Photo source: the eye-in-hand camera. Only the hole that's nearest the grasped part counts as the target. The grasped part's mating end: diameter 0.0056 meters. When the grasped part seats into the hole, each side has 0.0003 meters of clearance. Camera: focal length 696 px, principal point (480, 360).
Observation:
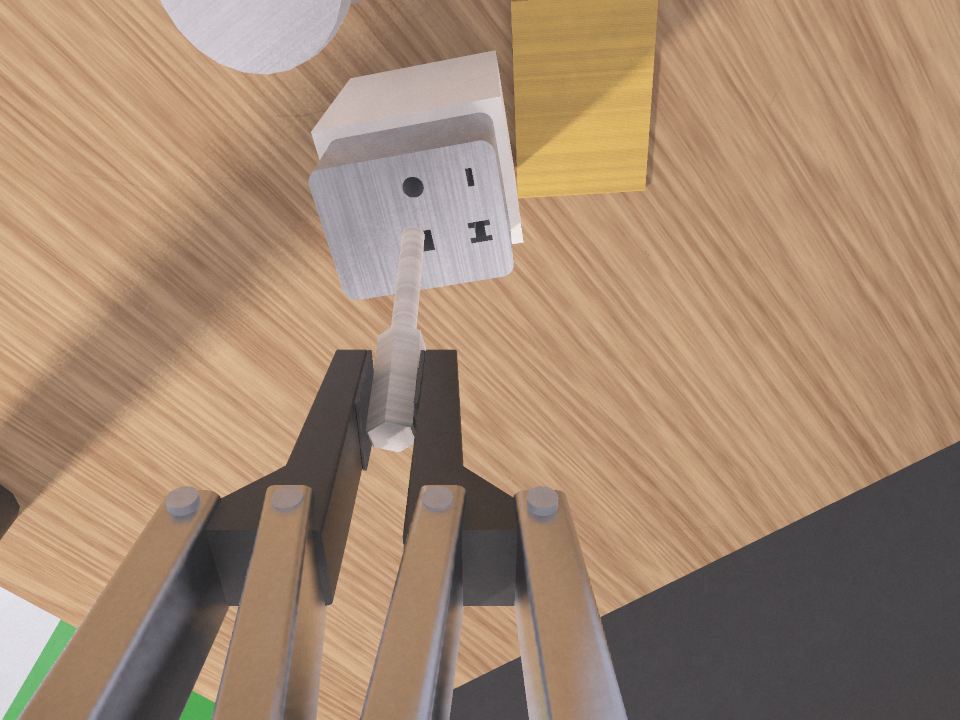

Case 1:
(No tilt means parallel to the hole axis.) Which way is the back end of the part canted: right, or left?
It's canted right.

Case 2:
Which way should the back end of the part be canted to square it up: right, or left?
It should be canted left.

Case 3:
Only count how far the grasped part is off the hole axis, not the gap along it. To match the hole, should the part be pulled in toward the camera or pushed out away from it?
Pulled in

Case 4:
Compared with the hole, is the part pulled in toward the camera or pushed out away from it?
Pushed out

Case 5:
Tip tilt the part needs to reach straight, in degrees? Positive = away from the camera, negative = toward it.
+12°

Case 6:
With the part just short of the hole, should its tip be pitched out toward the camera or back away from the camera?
Back away from the camera

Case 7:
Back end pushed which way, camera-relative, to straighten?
Toward the camera.

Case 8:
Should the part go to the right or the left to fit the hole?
It should go to the left.

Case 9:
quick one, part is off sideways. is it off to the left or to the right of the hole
to the right

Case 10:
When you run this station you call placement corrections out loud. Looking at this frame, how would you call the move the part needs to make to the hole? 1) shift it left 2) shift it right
1
